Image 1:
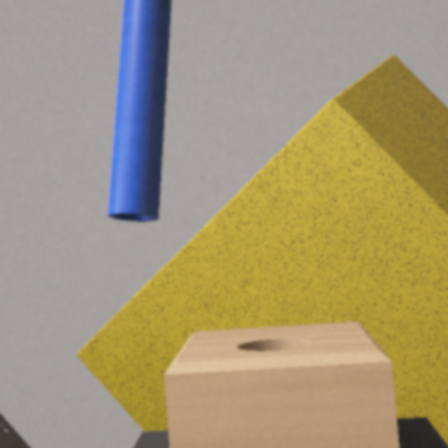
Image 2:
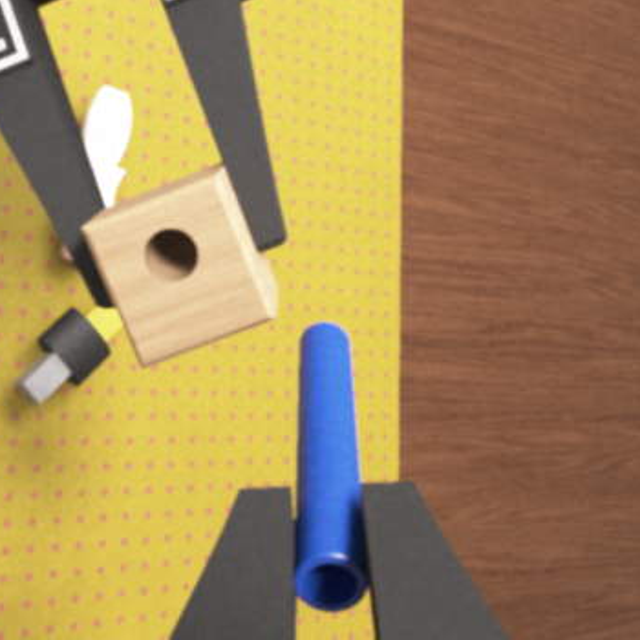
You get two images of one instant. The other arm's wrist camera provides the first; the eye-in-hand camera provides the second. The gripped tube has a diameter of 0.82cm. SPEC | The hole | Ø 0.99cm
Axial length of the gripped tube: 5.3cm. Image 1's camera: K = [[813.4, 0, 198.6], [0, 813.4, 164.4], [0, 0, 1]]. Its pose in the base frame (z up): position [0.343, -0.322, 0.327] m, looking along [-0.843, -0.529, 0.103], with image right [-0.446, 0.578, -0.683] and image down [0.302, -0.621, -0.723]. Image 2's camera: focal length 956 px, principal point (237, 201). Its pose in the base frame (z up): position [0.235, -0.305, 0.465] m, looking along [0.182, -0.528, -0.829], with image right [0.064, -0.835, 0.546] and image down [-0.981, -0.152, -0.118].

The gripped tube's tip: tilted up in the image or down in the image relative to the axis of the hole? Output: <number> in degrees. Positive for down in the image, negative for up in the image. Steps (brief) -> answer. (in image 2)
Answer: Tip at (324, 344)
50 mm back along its center line: (330, 562)
If it were straight, that would be at (343, 477)
The difference has a component of 90.2 px down in the image
At about 8.45 px/mm, that's 90.2 / 8.45 = 10.7 mm
Its back end leans asin(10.7 / 50) = 12° that way, so its tip points up in the image
=> -12
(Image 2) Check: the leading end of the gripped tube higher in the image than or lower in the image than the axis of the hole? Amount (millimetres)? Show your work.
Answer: Tip at (324, 344), hole at (171, 255)
Gap along the axis ≈ 18.2 mm
Pushed straight in, it lands at (320, 315)
Its miss has a component of 58.3 px down in the image
Scale that way ≈ 5.41 px/mm
Offset = 58.3 / 5.41 = 10.8 mm
=> lower, 10.8 mm
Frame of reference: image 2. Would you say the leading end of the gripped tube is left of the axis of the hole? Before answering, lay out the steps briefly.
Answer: Tip at (324, 344), hole at (171, 255)
Gap along the axis ≈ 18.2 mm
Pushed straight in, it lands at (320, 315)
Its miss has a component of 148.8 px right
Scale that way ≈ 5.54 px/mm
Offset = 148.8 / 5.54 = 26.9 mm
=> no
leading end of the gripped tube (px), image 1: (133, 217)
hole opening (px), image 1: (274, 344)
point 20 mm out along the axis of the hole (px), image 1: (262, 193)
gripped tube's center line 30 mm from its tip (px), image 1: (145, 42)
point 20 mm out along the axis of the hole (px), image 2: (156, 280)
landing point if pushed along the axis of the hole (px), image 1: (141, 332)
